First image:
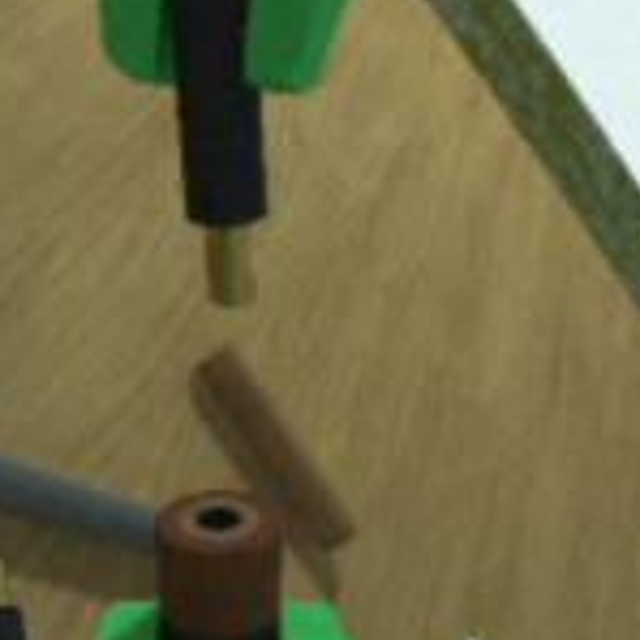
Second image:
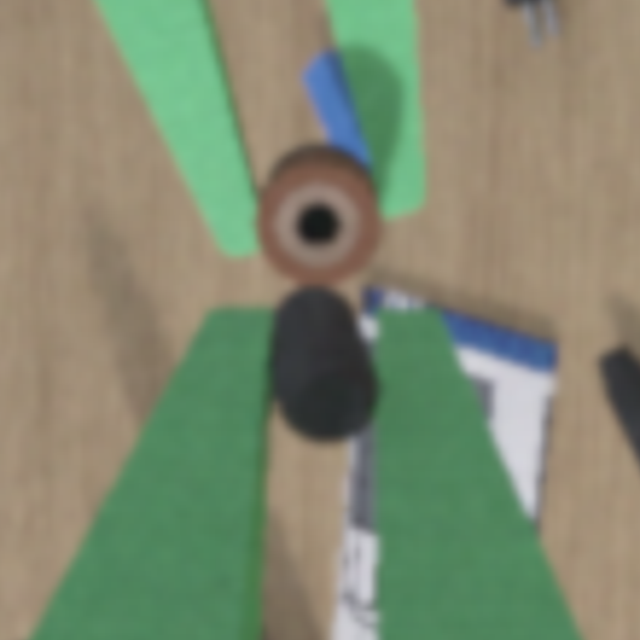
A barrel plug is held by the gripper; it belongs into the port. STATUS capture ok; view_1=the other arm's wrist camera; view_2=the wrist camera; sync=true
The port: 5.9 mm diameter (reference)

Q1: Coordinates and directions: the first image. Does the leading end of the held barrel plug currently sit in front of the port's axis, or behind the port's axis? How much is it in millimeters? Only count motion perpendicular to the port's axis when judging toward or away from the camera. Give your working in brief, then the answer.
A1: Tip at [232, 302], port at [218, 519]
Gap along the axis ≈ 26.0 mm
Pushed straight in, it lands at [234, 497]
Its miss has a component of 22.2 px away from the viewer
Scale that way ≈ 4.08 px/mm
Offset = 22.2 / 4.08 = 5.4 mm
Final answer: 5.4 mm behind
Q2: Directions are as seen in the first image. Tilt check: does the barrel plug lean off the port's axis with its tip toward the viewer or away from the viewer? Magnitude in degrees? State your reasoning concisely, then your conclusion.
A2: If it were straight, the barrel plug would be seen about 68° from end-on
It's seen about 67° from end-on
Its rear end leans 68 - 67 = 1° toward the viewer, so its tip points away from the viewer
Final answer: 1° away
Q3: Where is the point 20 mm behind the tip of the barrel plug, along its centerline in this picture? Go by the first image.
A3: [221, 137]
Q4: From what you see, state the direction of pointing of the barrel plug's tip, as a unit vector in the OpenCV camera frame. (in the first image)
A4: [0.06, 0.85, 0.53]
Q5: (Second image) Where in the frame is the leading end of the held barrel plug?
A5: [311, 312]
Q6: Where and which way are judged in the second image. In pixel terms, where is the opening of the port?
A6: [317, 224]
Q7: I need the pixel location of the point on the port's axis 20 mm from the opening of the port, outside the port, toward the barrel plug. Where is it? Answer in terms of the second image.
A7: [315, 251]
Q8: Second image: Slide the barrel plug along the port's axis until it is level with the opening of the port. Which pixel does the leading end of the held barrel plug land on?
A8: [315, 271]
